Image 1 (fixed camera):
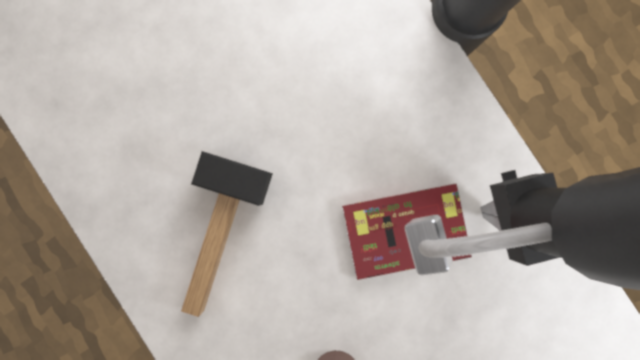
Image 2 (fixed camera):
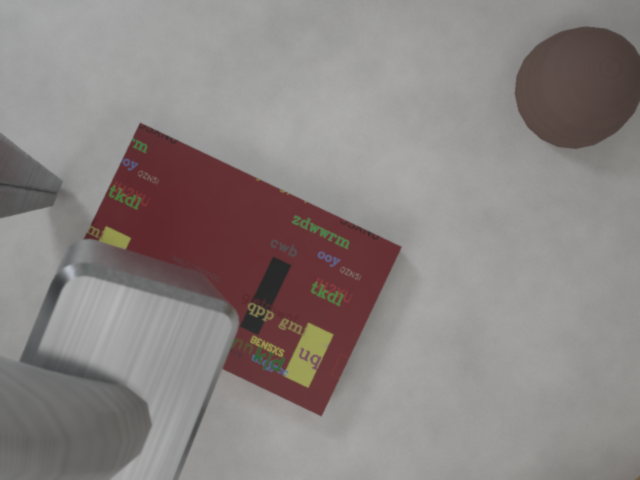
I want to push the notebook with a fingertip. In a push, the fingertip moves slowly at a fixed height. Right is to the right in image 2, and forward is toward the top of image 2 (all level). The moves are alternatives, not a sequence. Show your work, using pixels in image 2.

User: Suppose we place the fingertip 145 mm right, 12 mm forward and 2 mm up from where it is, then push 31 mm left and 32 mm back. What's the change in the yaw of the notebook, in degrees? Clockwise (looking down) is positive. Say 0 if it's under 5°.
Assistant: Center of mass: (232, 268)
Path: (338, 167) to (276, 231)
Looking along the push, its line passes 3 mm left of the center of mass.
That leaves almost no lever to turn it.
Answer: 0

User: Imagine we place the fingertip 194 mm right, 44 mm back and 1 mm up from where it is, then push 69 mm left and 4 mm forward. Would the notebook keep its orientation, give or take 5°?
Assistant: Center of mass: (232, 268)
Path: (435, 278) to (298, 269)
Looking along the push, its line passes 2 mm right of the center of mass.
That leaves almost no lever to turn it.
Answer: Yes

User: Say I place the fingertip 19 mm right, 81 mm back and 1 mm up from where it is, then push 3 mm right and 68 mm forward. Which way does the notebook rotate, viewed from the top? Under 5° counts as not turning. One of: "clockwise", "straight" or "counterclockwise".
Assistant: Center of mass: (232, 268)
Path: (87, 350) to (94, 216)
Looking along the push, its line passes 71 mm left of the center of mass.
Pushing on the left turns it clockwise.
Answer: clockwise

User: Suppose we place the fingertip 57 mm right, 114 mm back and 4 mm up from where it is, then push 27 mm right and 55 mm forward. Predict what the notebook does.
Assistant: Center of mass: (232, 268)
Path: (160, 420) to (215, 308)
Looking along the push, its line passes 1 mm right of the center of mass.
That leaves almost no lever to turn it.
Answer: It slides along with almost no turn.

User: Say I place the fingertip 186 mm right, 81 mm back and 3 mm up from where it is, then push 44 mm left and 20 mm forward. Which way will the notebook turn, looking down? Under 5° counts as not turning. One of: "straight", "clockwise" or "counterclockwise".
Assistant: Center of mass: (232, 268)
Path: (421, 352) to (331, 312)
The line of the push goes through the center of mass.
That leaves almost no lever to turn it.
Answer: straight
